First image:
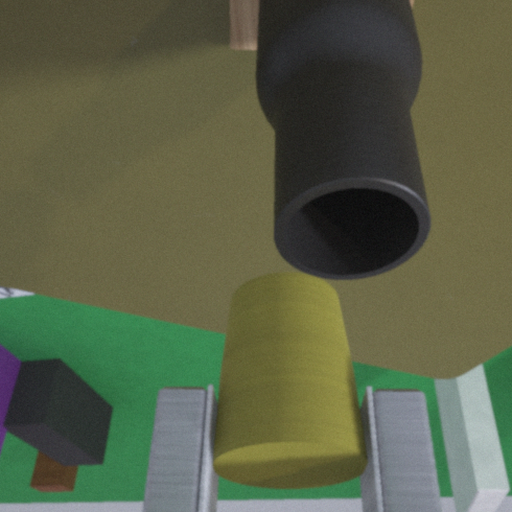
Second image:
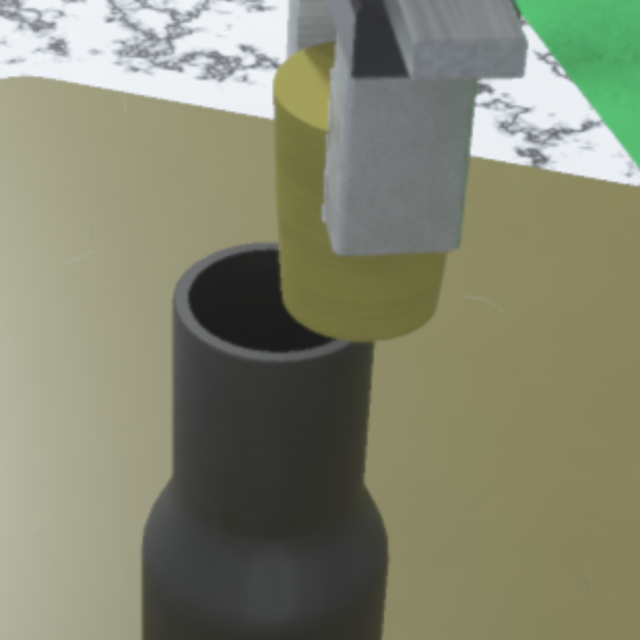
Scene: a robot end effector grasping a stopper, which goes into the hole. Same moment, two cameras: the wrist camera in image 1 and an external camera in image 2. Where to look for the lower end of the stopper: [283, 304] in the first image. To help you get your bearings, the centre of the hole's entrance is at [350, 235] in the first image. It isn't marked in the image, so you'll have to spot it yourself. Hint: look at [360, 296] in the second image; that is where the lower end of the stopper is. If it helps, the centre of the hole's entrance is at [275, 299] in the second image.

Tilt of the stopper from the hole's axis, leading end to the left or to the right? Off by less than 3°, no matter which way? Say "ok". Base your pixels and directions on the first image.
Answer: ok
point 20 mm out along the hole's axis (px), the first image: [357, 309]
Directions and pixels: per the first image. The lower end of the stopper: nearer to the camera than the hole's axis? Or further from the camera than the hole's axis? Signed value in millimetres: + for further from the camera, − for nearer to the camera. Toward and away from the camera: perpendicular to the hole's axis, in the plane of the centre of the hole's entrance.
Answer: +10.5
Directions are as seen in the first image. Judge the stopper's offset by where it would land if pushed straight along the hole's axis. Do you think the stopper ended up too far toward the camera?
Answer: No
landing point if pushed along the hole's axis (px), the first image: [283, 267]
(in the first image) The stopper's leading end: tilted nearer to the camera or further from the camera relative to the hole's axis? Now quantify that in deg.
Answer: 0°
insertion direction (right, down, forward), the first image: [0.04, -0.84, 0.54]
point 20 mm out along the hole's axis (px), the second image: [279, 201]
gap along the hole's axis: 11.0 mm
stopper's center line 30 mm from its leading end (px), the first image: [288, 425]
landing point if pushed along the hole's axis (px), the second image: [356, 349]
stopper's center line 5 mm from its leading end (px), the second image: [362, 270]
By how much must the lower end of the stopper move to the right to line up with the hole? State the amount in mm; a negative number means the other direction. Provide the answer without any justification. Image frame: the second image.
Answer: -14.2
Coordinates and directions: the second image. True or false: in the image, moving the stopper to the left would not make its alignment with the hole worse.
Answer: True
